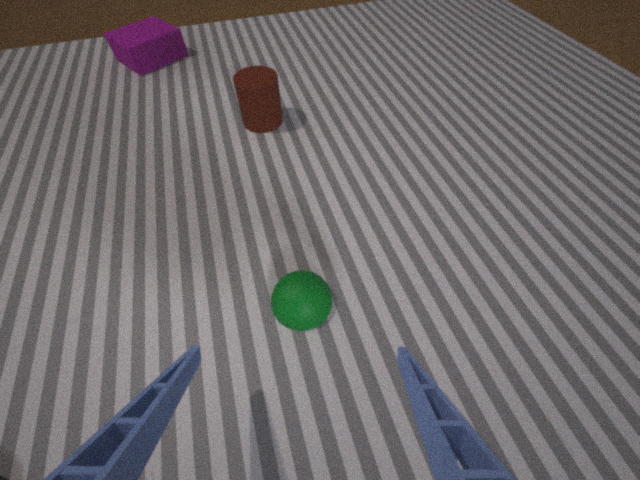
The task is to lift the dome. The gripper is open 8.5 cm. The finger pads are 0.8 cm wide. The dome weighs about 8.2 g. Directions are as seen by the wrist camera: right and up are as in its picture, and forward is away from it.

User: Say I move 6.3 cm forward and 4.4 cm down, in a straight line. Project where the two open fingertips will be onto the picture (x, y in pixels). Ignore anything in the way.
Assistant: [239, 386] and [373, 387]

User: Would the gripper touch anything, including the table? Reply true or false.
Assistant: true

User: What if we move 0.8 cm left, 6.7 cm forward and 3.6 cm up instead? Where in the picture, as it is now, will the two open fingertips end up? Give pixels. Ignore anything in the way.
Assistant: [227, 259] and [359, 259]

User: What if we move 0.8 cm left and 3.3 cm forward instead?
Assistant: [208, 331] and [366, 332]

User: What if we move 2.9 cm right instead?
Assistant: [266, 353] and [463, 354]

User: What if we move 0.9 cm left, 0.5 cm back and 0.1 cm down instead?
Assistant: [175, 359] and [379, 360]

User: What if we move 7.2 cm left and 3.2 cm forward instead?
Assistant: [88, 331] and [247, 332]

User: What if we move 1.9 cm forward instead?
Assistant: [215, 339] and [388, 340]

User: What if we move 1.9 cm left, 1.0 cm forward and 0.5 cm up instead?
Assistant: [168, 335] and [351, 336]
